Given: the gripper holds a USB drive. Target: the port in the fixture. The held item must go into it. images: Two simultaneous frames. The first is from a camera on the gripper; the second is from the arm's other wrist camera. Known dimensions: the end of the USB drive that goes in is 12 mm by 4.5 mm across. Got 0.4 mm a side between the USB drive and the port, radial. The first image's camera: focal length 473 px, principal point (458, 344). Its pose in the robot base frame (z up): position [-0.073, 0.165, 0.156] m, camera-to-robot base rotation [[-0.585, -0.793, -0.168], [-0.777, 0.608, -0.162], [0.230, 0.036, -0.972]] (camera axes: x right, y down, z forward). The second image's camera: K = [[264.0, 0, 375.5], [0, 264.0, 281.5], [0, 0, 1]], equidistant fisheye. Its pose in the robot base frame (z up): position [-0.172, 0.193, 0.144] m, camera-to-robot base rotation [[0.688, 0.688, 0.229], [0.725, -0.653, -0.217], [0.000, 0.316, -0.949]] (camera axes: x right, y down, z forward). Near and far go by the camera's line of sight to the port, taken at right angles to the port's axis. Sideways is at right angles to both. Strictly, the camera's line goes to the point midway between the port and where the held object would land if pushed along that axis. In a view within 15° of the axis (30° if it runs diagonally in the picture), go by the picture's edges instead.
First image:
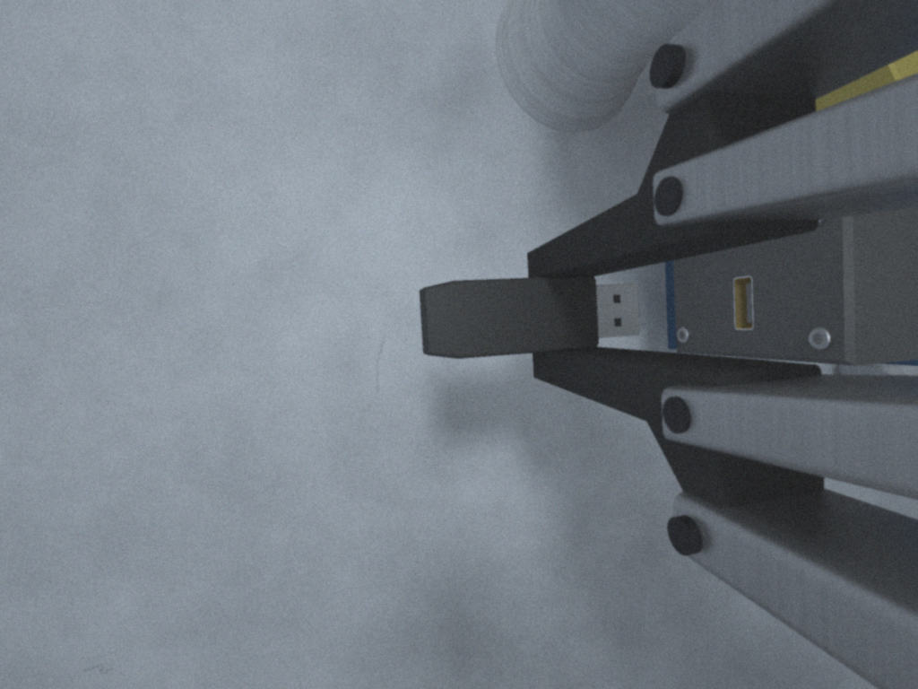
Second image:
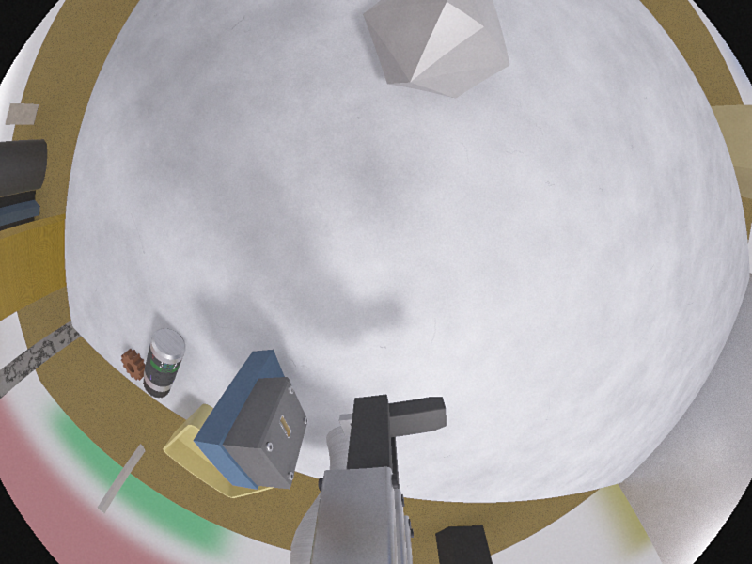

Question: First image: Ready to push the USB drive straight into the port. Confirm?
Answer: Yes. It's lined up and straight, so guide it straight in.
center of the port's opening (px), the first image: (743, 303)
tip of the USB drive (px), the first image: (633, 309)
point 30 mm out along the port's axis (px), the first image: (637, 309)
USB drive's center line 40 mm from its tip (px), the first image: (469, 319)
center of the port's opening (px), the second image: (285, 426)
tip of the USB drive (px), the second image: (342, 425)
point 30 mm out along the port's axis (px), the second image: (340, 425)
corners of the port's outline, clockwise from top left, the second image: (282, 415), (290, 430), (288, 437), (279, 422)
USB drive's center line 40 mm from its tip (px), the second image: (424, 415)
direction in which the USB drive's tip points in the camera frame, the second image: [-0.99, 0.16, 0.05]
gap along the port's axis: 30.9 mm
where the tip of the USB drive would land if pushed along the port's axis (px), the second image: (285, 427)
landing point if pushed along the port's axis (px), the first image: (743, 303)
